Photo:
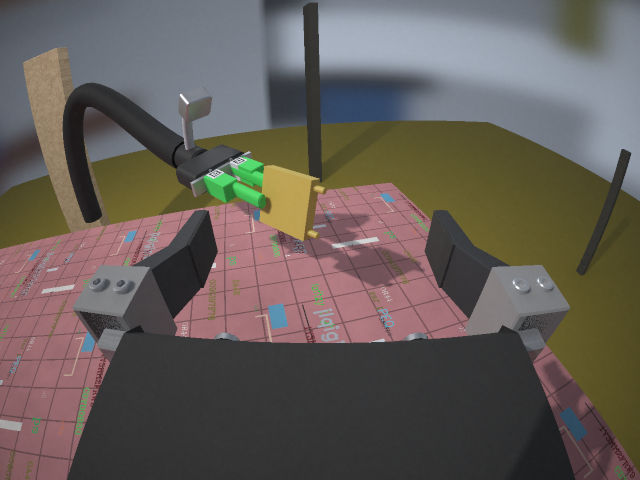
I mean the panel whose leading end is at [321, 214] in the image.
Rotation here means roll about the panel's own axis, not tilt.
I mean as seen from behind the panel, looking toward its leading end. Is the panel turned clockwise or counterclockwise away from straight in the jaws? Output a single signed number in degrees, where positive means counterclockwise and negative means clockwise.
20
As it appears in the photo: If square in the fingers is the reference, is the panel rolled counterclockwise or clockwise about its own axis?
Clockwise
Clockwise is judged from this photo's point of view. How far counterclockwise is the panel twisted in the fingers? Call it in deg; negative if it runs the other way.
-20
